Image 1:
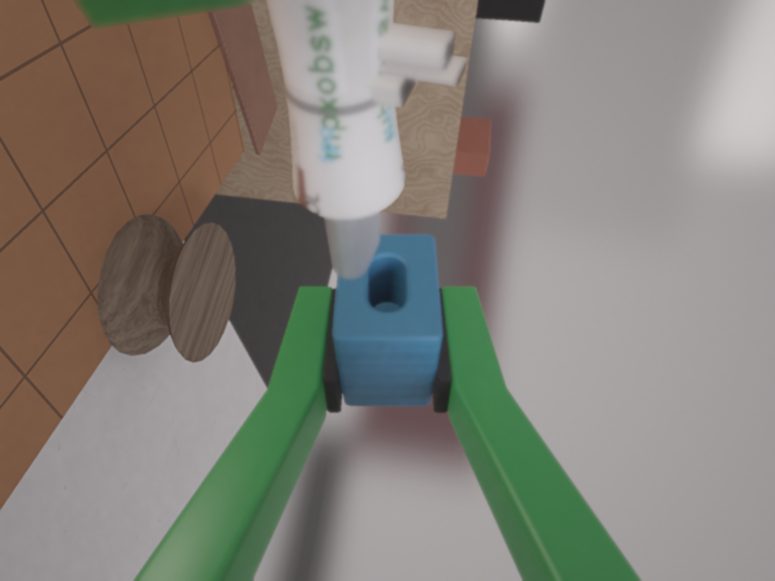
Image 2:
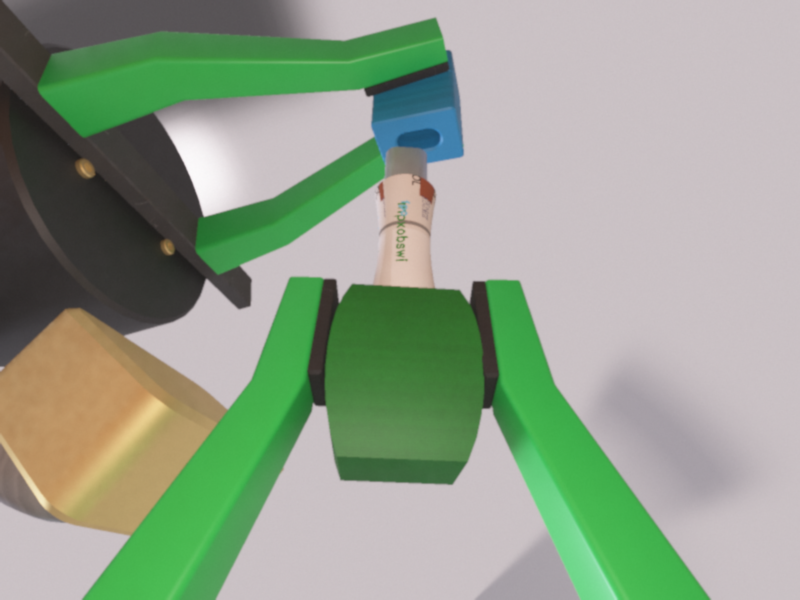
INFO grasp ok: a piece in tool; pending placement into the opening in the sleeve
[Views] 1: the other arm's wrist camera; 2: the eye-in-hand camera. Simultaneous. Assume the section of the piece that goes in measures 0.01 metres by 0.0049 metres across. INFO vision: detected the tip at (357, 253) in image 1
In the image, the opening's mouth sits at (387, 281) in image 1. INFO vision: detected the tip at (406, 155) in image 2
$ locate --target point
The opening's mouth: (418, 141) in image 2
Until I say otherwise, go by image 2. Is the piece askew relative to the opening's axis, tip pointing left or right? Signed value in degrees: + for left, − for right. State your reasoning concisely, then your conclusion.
Tip at (406, 155)
50 mm back along its center line: (402, 337)
If it were straight, that would be at (403, 339)
The difference has a component of 1.2 px left
At about 5.32 px/mm, that's 1.2 / 5.32 = 0.2 mm
Its back end leans asin(0.2 / 50) = 0° that way
Final answer: 0
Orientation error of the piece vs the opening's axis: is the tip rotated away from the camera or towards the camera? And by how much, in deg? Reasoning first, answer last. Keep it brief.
If it were straight, the piece would be seen about 42° from end-on
It's seen about 41° from end-on
Its back end leans 42 - 41 = 1° towards the camera, so its tip points away from the camera
Final answer: 1 degree away
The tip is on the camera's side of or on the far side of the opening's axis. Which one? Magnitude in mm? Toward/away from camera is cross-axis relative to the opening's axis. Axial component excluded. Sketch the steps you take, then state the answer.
Image 2: tip at (406, 155), opening at (418, 141)
Image 1: tip at (357, 253), opening at (387, 281)
Let g be the gap along the axis, d the offset away from image 2's camera, and s the offset to the right in image 2
s ≈ -3.0 mm
In image 2 it looks 3.0 mm out along the axis: 0.65 g + 0.76 d + 0.01 s = 3.0
In image 1 it looks -4.3 mm across the axis (right is positive): 0.97 d + 0.23 s = -4.3
Solving: g = 9.0 mm, d = -3.7 mm
Final answer: 3.7 mm to the camera's side
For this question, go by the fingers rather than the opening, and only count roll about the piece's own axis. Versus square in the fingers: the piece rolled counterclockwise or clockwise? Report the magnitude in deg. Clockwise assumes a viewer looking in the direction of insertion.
4 degrees clockwise
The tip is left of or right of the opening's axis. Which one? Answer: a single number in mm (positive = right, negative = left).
-3.0
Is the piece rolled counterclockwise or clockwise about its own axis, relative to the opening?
clockwise
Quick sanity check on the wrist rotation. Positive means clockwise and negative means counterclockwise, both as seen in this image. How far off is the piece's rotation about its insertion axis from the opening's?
18°
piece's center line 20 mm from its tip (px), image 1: (344, 132)
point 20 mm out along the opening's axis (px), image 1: (387, 184)
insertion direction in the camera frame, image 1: [0.00, 0.60, 0.80]
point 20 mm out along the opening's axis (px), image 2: (418, 199)
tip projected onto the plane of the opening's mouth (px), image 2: (406, 129)
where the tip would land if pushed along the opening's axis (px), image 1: (359, 291)
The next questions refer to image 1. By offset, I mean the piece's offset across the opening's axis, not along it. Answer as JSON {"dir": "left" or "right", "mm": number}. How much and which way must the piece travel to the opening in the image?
{"dir": "right", "mm": 4.4}
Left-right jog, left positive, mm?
-4.4 mm
